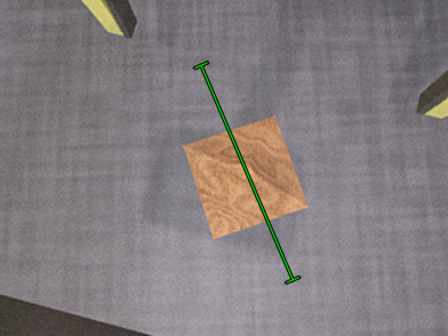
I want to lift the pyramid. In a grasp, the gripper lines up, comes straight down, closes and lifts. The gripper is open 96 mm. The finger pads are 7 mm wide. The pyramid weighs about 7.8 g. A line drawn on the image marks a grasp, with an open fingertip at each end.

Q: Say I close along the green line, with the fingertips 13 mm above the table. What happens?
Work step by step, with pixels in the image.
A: Open fingertips: (201, 65) and (292, 279)
Way in: clear.
The fingers overlap it by 6 mm from their tips.
They meet a corner or a slope.
That's too steep for friction to hold.
Answer: It slips out of the fingers as they lift.
